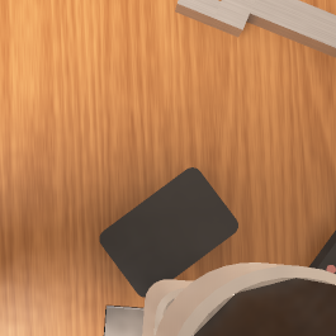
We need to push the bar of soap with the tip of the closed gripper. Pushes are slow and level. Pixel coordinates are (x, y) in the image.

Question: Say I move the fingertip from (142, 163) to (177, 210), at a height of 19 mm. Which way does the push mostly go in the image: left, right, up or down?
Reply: down

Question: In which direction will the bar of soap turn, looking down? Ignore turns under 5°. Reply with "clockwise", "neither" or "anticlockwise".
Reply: clockwise
